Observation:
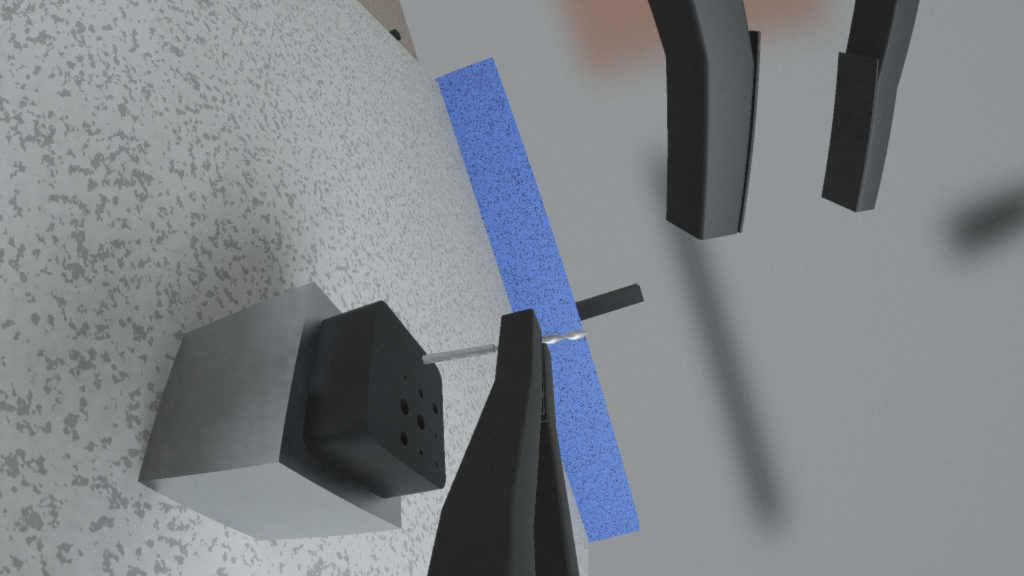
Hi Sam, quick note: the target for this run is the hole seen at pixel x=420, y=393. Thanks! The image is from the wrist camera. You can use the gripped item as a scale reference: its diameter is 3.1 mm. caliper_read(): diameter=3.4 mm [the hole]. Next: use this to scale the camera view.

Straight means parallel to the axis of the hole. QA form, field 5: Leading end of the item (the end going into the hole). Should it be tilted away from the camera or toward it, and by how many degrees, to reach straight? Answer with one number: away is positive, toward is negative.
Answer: 4°
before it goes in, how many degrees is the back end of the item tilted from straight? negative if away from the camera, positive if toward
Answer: -4°
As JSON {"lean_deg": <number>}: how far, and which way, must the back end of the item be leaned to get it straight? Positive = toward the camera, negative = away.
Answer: {"lean_deg": 4}
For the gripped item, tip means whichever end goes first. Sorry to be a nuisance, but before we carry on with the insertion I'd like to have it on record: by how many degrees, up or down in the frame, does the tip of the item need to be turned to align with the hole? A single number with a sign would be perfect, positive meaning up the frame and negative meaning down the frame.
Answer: -7°
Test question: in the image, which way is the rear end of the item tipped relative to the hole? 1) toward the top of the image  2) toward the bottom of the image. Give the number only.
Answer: 2
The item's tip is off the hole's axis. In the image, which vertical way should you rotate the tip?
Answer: Down
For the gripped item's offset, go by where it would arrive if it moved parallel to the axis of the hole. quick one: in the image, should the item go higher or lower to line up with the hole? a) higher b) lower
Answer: b
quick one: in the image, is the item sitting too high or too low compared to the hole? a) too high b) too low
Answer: a
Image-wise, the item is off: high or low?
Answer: High
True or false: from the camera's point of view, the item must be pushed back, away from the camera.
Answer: True
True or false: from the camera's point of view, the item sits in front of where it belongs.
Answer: True
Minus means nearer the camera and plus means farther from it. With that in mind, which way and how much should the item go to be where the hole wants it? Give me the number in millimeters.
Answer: +14.6 mm
